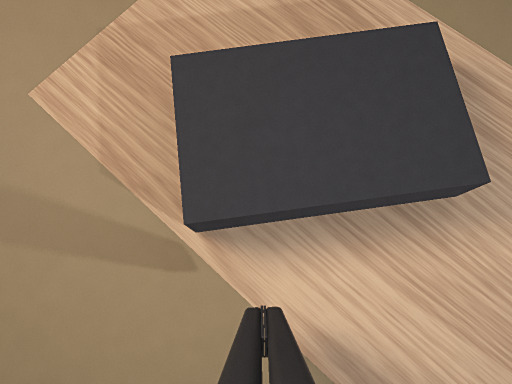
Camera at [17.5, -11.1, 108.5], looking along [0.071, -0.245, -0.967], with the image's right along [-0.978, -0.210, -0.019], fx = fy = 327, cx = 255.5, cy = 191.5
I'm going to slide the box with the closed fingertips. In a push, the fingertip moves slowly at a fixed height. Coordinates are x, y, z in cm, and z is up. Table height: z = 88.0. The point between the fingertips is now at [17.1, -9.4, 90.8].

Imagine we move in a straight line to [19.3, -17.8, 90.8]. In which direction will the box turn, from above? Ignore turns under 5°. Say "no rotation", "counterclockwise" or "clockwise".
clockwise

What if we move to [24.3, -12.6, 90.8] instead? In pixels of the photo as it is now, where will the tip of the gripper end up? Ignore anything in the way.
[145, 222]
